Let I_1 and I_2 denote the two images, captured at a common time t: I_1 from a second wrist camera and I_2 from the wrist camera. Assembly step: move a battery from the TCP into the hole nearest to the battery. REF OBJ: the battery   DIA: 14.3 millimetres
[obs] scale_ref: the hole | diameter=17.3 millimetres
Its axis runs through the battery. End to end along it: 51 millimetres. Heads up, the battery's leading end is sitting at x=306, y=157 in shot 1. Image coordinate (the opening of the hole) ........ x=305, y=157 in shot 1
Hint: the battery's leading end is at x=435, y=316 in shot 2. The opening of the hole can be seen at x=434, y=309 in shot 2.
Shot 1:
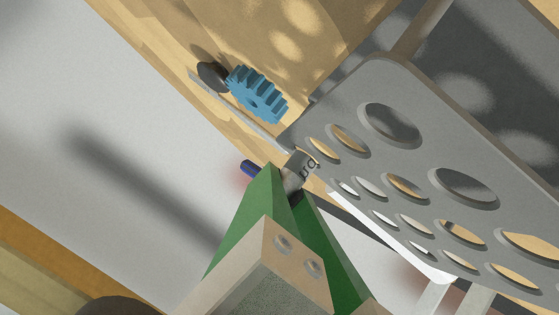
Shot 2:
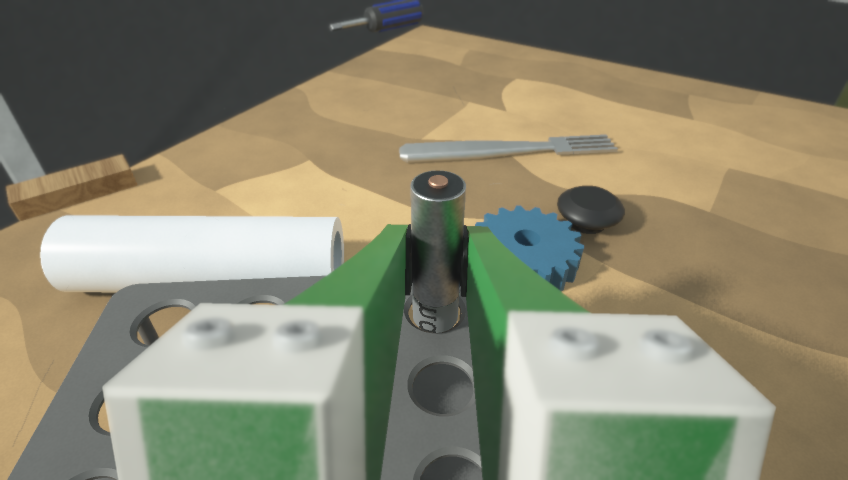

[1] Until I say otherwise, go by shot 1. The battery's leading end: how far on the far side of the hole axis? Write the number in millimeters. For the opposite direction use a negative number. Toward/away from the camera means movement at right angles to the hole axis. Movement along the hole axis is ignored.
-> -4
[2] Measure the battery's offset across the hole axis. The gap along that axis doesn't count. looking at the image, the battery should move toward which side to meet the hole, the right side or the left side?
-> the left side
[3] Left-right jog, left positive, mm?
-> 1 mm
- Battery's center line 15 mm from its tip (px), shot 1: x=290, y=179
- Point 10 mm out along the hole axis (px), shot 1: x=294, y=171
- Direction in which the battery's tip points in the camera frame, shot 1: [0.60, -0.77, 0.20]
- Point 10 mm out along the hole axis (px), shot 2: x=435, y=287
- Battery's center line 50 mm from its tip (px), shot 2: x=438, y=184
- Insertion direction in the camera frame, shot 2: [0.00, 0.77, 0.64]
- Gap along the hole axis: 1 mm
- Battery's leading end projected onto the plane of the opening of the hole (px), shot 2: x=435, y=317
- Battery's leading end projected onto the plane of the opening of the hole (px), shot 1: x=307, y=156
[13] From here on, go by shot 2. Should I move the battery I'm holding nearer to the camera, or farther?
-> I should move it farther.
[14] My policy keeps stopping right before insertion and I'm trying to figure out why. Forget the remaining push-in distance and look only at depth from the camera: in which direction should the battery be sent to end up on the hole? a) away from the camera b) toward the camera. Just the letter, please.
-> a
